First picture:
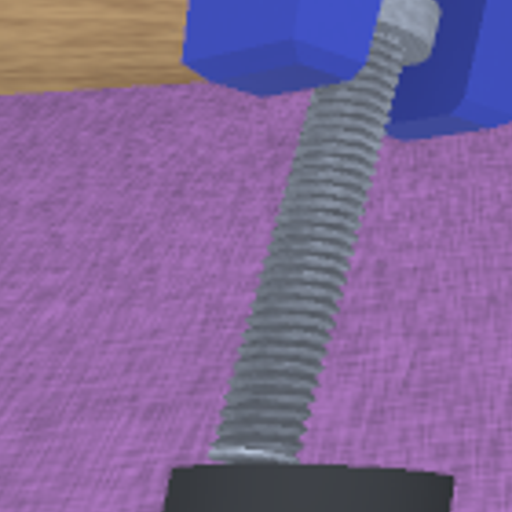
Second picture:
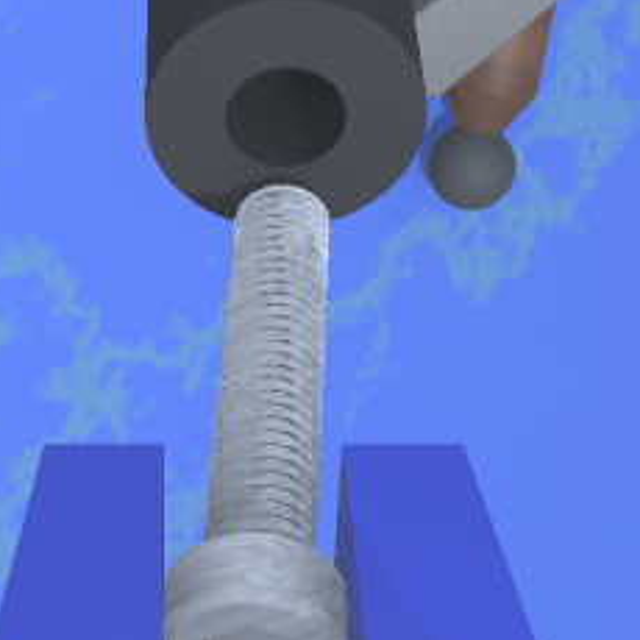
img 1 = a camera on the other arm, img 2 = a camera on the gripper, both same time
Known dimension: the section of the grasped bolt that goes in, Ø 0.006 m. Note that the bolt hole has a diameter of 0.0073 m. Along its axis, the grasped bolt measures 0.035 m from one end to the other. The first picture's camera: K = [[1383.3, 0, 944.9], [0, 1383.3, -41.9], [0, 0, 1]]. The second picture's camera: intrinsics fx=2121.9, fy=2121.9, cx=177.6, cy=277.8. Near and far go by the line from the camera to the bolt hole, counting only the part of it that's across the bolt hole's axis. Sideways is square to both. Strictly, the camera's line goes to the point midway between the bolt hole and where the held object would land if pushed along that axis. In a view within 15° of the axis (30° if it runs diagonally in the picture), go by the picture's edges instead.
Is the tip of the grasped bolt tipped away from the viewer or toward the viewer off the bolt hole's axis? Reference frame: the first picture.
toward

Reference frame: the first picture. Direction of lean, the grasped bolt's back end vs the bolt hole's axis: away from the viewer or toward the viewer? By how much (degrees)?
away, 2°

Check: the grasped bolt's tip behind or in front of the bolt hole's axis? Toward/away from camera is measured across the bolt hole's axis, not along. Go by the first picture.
behind

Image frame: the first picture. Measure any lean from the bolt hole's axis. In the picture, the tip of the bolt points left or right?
left

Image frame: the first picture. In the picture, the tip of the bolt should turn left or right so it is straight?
right

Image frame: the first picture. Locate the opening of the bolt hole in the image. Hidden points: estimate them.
(317, 474)

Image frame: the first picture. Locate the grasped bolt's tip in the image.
(252, 462)

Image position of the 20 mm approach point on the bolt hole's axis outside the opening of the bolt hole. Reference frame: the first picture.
(371, 174)

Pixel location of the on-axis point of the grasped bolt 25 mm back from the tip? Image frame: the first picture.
(347, 116)

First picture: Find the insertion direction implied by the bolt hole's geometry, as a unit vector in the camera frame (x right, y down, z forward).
[0.00, 0.91, -0.42]

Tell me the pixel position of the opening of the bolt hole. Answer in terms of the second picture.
(285, 118)

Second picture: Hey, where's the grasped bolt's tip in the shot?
(283, 220)

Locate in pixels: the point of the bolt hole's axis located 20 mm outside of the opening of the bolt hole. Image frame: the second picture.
(298, 339)

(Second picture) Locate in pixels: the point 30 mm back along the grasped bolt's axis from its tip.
(257, 578)

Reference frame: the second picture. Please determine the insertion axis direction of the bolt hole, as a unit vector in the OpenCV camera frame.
[0.00, -0.64, 0.77]

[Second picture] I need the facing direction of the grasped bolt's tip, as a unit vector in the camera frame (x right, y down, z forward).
[0.08, -0.63, 0.77]

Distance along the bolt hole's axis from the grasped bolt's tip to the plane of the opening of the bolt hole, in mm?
1 mm

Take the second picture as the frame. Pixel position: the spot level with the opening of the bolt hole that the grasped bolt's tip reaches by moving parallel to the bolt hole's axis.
(282, 210)

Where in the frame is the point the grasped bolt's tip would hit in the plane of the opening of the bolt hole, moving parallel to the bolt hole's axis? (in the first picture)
(249, 479)
